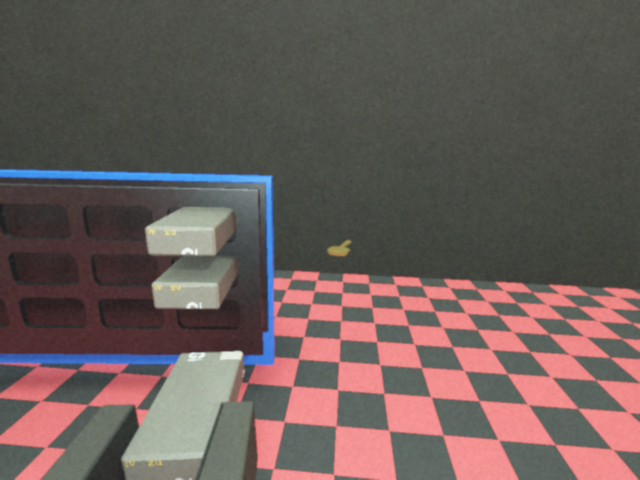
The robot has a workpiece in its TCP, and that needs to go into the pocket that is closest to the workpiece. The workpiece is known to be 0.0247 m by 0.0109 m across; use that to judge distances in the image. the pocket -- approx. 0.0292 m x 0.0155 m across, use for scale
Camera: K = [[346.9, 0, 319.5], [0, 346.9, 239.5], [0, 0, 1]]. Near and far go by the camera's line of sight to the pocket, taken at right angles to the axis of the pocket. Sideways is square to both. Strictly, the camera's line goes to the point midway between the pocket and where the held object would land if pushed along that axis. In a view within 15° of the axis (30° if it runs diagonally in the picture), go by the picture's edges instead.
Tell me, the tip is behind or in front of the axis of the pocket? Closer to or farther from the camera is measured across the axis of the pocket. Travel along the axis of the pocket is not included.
behind
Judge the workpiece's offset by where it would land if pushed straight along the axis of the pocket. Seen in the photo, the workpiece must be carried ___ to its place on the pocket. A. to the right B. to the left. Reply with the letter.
B
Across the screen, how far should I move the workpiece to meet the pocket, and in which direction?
11 mm to the left
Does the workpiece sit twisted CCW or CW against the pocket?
It sits twisted 2° CCW.
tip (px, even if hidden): [213, 362]
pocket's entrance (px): [208, 314]
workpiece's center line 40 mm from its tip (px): [178, 447]
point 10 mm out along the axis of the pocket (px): [202, 325]
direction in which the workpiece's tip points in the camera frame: [-0.04, -0.28, 0.96]
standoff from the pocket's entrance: 26 mm
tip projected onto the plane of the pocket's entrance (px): [227, 329]
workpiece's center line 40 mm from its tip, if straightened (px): [176, 447]
